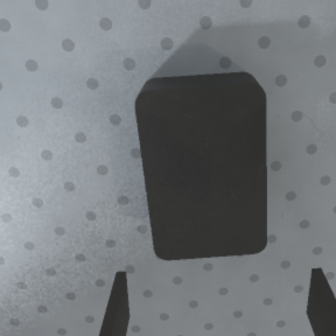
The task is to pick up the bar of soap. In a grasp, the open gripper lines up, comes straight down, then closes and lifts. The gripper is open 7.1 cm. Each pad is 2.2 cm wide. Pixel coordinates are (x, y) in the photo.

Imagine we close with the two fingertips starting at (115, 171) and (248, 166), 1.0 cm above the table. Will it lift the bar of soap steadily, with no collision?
No
